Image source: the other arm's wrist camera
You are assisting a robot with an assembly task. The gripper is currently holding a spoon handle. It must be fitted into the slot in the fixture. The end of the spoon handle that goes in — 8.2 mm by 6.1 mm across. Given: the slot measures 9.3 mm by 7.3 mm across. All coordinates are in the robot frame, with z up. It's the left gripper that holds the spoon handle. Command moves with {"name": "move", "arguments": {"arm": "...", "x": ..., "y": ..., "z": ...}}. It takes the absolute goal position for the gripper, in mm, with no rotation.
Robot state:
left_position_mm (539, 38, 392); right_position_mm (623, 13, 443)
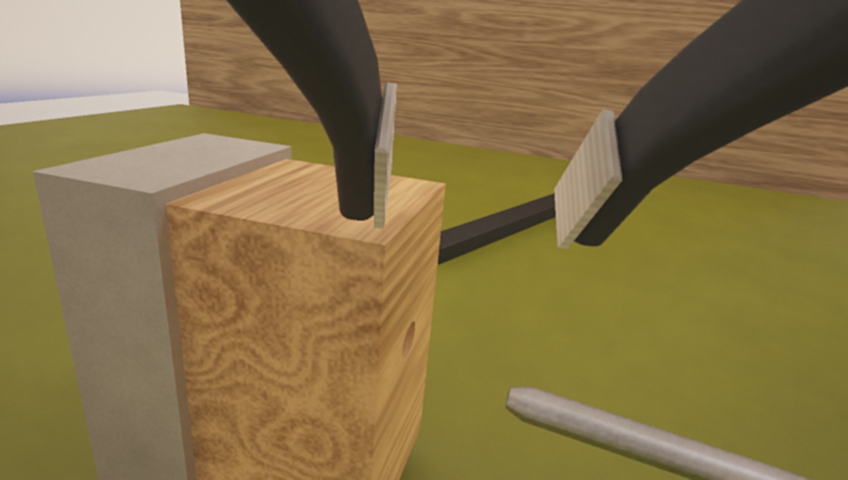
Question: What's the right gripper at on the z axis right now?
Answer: 443
